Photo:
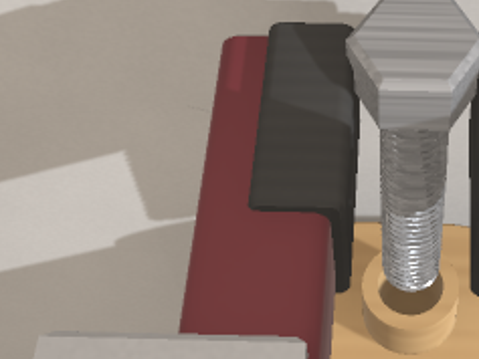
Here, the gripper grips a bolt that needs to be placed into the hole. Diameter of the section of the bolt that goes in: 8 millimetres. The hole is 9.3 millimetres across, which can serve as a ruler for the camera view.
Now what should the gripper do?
It's lined up and straight, so push it straight in.
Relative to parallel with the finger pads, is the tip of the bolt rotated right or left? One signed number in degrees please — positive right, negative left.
0
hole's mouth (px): (410, 285)
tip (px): (410, 267)
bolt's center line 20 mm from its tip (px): (412, 189)
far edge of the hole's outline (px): (411, 256)
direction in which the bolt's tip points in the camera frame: [-0.01, 0.57, 0.82]
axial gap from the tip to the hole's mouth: 5.0 mm
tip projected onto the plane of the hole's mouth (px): (410, 284)
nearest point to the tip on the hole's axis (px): (410, 268)
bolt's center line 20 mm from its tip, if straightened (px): (412, 188)
